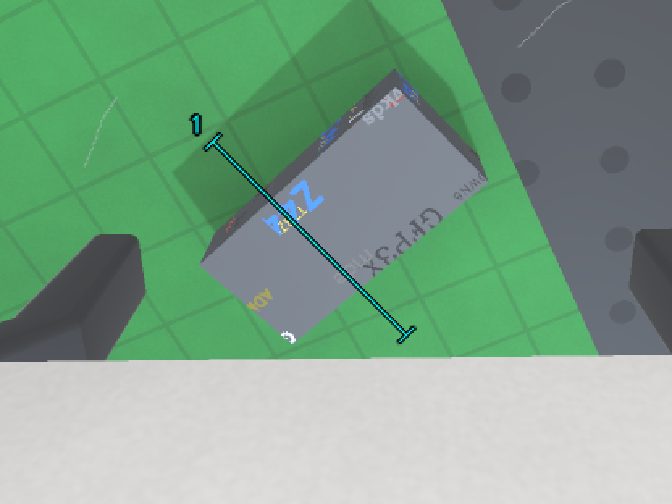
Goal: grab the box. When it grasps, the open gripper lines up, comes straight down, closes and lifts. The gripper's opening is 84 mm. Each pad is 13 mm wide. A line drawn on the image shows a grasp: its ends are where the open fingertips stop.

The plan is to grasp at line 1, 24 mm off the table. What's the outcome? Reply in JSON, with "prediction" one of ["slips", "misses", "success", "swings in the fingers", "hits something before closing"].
{"prediction": "misses"}
